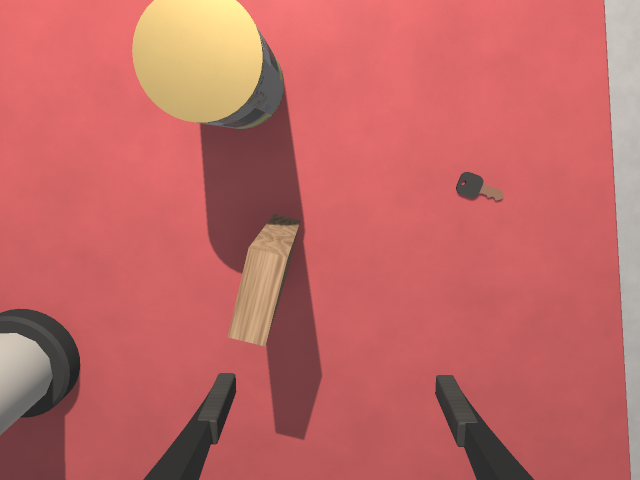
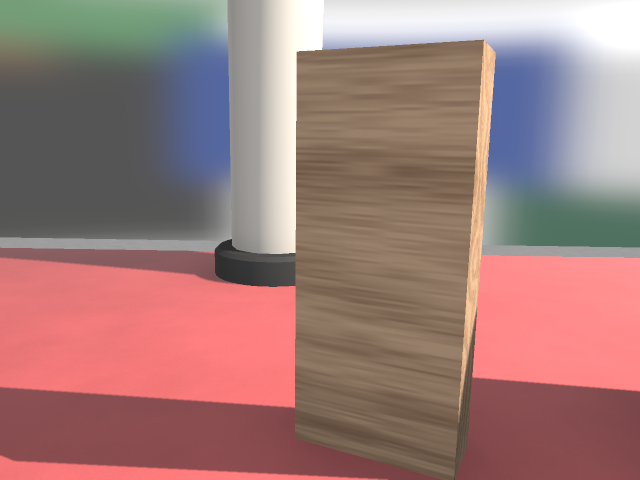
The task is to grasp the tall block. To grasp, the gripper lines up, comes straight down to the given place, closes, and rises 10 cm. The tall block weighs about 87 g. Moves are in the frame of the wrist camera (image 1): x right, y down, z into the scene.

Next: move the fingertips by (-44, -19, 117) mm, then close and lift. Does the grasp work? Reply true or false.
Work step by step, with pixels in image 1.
Open fingertips: (197, 294) and (317, 295)
Their height above the table: 97 mm
Way in: clear.
The fingers overlap it by 28 mm from their tips.
Width at the pads: 23 mm
Once gripped, the pads press on it about 10° from head-on.
Weight: about 87 g
Center of mass: (270, 268), 7 mm horizontally from the middle of where it's gripped
The pads can hold that.
Answer: true

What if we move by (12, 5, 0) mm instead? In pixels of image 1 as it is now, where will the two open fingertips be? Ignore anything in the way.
(268, 396) and (468, 398)

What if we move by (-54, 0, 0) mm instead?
(89, 383) and (287, 384)

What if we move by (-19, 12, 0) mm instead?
(184, 415) and (383, 416)

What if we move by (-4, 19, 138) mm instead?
(266, 348) and (378, 349)

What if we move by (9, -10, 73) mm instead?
(278, 322) and (418, 323)

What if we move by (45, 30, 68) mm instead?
(347, 402) and (490, 403)

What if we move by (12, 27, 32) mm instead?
(277, 422) and (445, 423)
